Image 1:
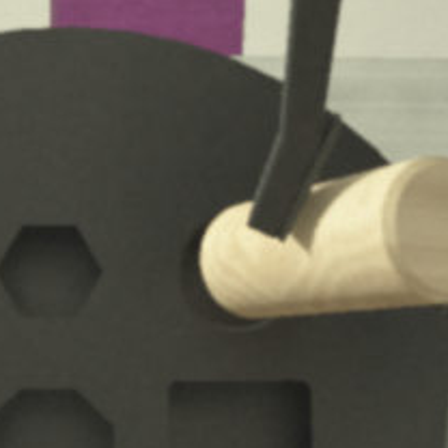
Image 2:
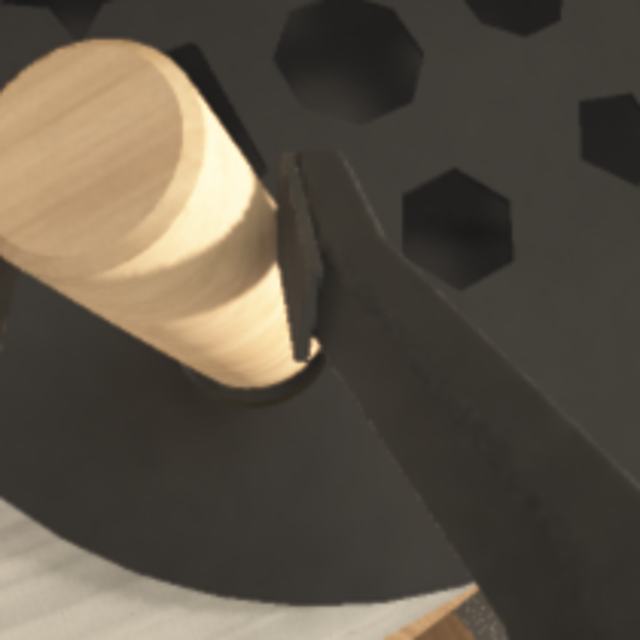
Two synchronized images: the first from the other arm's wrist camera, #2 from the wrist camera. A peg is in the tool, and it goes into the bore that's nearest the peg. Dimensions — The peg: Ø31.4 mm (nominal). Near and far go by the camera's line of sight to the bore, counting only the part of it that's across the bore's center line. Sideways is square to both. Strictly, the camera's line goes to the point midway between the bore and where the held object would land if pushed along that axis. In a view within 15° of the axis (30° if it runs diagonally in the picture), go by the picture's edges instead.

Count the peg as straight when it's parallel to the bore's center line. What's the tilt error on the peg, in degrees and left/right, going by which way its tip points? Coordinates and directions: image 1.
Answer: 19.7° left

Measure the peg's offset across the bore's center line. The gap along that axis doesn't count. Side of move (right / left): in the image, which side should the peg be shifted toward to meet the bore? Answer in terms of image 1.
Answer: Left

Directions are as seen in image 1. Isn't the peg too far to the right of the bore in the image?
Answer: Yes

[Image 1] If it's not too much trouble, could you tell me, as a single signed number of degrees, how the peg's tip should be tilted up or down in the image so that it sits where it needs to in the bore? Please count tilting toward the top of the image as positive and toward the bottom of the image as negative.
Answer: -6.2°

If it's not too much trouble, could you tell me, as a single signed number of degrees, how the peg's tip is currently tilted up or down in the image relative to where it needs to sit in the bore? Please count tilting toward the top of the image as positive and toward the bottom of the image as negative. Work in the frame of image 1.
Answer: +6.2°
